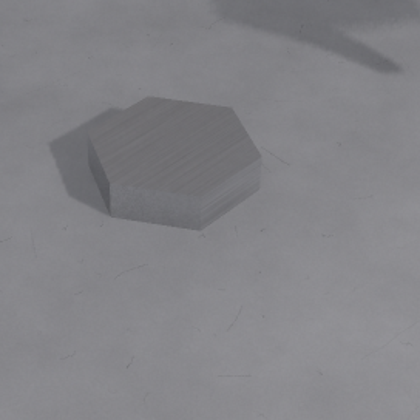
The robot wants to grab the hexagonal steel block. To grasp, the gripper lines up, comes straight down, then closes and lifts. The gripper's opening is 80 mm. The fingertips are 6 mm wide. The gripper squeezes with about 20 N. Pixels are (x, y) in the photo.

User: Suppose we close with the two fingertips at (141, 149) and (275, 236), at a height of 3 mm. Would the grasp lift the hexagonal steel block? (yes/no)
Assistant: no
